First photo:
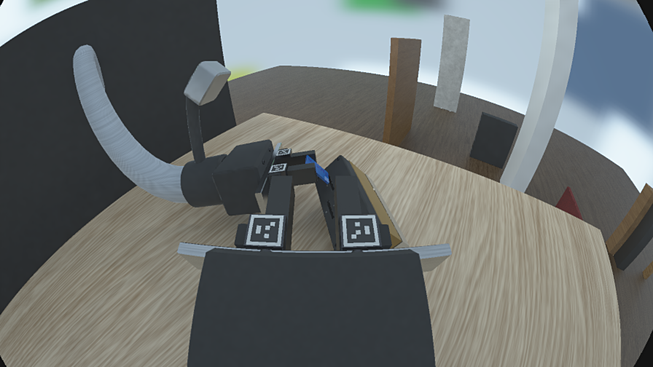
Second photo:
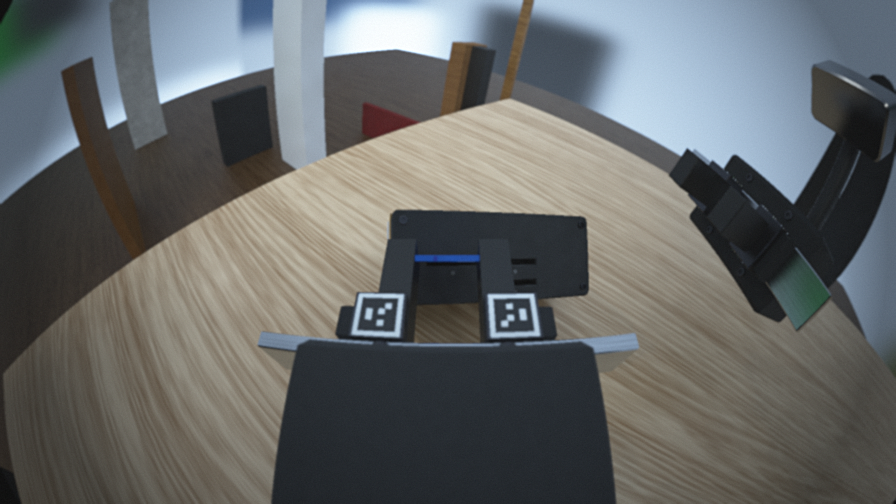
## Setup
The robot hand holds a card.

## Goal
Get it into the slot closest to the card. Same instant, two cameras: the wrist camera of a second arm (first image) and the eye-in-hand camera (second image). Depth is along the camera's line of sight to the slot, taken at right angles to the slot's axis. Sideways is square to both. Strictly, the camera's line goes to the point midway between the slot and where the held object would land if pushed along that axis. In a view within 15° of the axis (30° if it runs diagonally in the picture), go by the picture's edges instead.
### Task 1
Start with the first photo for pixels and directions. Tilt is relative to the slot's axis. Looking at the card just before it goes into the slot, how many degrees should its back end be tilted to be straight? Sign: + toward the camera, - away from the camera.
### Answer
+13°
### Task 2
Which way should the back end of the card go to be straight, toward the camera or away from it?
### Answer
Toward the camera, by 13°.
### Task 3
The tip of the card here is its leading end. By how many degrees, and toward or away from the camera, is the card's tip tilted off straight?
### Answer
13 degrees, toward the camera.
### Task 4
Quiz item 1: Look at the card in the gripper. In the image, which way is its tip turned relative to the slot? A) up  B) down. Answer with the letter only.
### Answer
B
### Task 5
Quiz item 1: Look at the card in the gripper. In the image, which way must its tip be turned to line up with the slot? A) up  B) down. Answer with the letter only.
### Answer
A
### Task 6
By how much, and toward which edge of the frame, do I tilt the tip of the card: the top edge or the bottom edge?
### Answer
4° toward the top edge
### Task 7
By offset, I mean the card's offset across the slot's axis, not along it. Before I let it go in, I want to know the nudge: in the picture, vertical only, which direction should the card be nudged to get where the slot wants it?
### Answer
Down
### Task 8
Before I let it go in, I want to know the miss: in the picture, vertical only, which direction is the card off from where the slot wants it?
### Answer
Up
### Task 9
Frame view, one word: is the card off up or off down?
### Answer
up
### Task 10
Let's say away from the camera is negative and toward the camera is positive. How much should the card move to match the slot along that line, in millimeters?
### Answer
+2.1 mm
